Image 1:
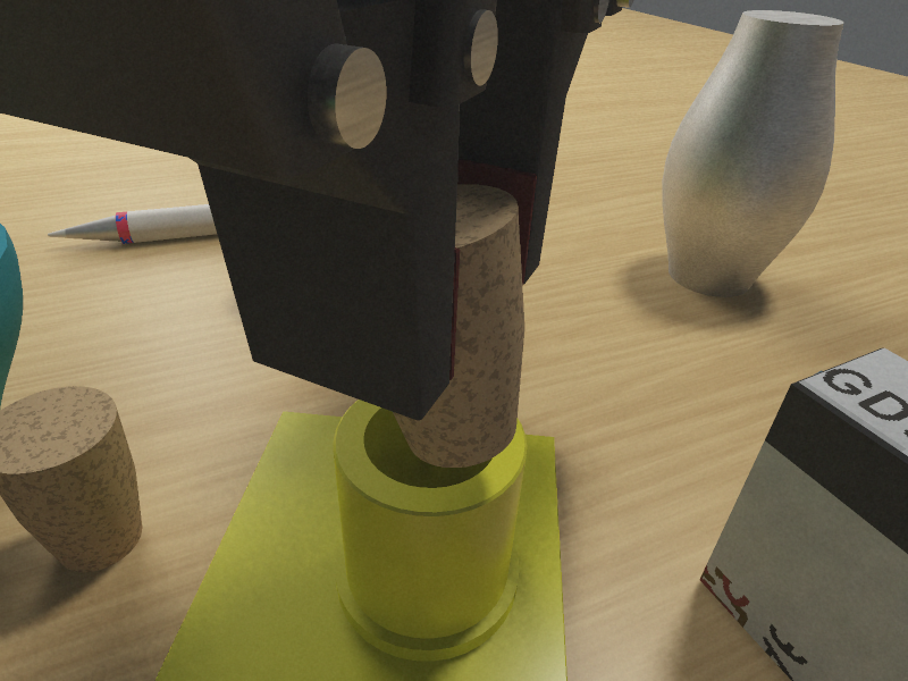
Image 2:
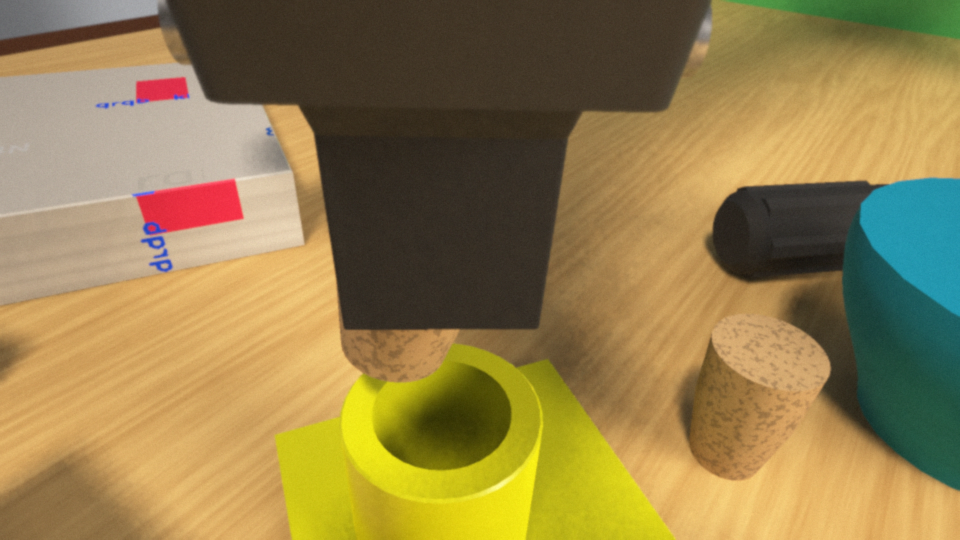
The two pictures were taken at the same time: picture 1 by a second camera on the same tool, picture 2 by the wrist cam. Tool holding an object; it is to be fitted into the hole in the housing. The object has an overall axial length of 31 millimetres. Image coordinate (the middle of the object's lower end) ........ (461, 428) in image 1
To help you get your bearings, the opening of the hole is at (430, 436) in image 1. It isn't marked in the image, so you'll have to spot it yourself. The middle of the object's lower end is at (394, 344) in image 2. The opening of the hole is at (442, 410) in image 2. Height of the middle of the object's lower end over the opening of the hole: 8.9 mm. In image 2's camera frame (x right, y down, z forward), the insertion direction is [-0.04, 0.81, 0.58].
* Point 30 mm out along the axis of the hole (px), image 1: (434, 267)
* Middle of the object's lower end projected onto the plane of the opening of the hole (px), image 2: (396, 386)
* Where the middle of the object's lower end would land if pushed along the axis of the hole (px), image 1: (458, 472)
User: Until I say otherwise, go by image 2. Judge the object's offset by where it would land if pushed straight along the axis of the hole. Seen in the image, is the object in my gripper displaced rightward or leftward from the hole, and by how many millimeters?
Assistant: Leftward, 6.8 mm
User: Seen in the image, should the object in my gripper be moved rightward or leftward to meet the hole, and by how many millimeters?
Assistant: Rightward, 6.8 mm
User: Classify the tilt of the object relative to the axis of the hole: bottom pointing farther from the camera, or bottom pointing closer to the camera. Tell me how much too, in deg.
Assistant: 1 deg closer
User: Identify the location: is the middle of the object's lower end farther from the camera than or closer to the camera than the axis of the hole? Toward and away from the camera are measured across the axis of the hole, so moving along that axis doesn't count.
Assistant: Farther
